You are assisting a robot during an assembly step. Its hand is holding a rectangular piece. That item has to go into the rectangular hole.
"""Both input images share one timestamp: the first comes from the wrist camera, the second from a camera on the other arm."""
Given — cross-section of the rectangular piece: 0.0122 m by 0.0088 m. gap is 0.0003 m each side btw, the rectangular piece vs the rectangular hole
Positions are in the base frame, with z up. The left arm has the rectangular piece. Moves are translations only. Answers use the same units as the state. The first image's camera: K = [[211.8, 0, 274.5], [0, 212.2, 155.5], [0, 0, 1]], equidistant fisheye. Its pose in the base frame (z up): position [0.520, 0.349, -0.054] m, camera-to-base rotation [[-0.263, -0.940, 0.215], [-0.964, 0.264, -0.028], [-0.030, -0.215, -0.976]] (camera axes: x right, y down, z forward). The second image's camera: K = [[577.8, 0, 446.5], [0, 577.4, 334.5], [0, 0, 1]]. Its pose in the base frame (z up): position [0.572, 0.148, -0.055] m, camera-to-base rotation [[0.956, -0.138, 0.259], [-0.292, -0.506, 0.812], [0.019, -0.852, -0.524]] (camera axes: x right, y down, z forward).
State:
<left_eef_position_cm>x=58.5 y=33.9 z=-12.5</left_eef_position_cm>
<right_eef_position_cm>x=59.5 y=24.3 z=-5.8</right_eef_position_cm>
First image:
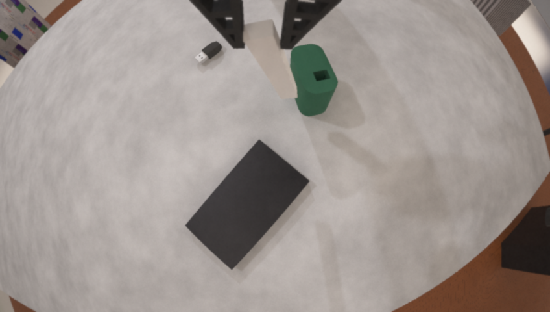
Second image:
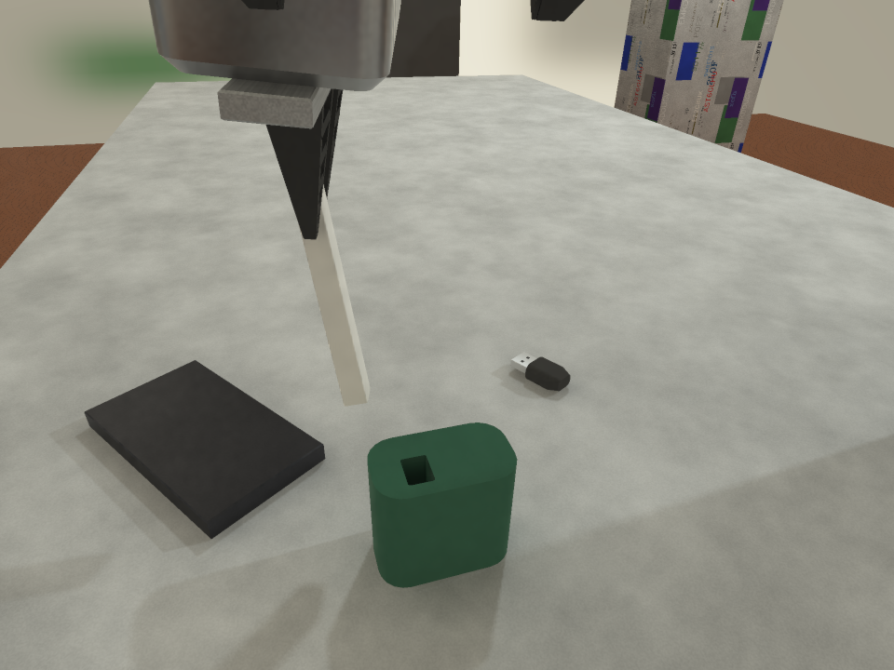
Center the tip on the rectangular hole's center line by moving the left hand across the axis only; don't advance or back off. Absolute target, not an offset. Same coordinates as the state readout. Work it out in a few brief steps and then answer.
Now at x=58.5 y=33.9 z=-12.5
Move by x=1.5 y=-3.3 z=0.0
x: 58.5 + 1.5 = 60.0
y: 33.9 - 3.3 = 30.6
z: -12.5 + 0.0 = -12.5
Final answer: x=60.0 y=30.6 z=-12.5
